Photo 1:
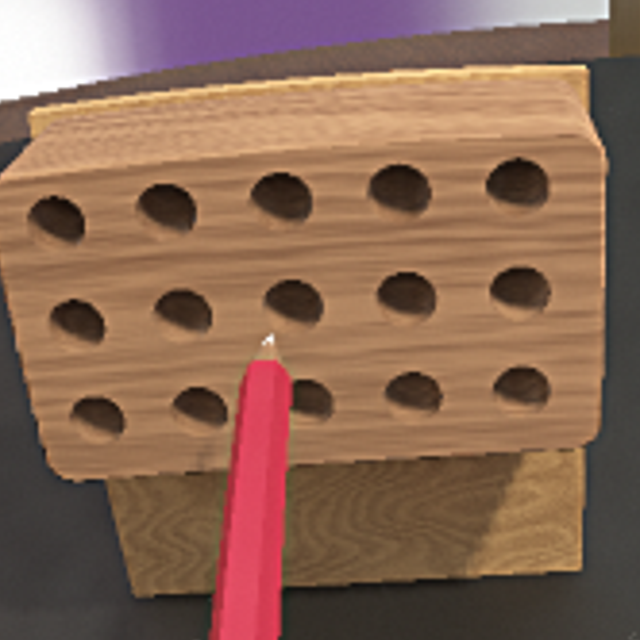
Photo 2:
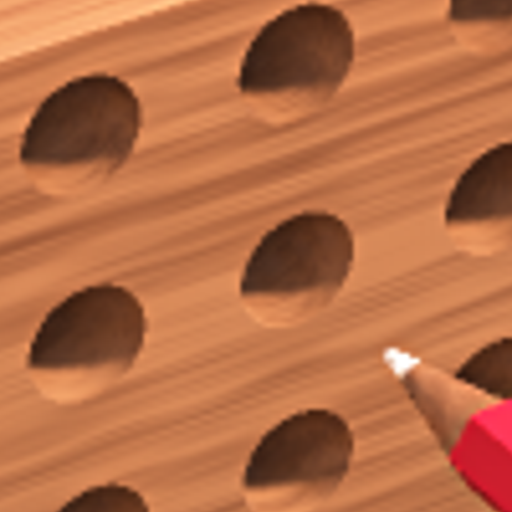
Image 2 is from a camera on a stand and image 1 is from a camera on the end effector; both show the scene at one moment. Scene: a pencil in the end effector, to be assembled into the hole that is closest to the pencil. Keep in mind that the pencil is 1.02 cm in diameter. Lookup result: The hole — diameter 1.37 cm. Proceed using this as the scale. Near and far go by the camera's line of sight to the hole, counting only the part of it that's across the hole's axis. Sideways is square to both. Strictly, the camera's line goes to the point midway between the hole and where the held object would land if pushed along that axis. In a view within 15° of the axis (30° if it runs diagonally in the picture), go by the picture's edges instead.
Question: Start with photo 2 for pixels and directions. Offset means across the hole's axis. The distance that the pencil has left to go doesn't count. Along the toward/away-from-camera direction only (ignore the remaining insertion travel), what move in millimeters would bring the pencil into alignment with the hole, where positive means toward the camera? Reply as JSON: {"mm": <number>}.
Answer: {"mm": -4}
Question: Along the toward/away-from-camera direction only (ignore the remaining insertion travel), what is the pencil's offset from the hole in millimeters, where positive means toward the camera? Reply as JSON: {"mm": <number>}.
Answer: {"mm": 4}
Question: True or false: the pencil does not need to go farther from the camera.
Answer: False
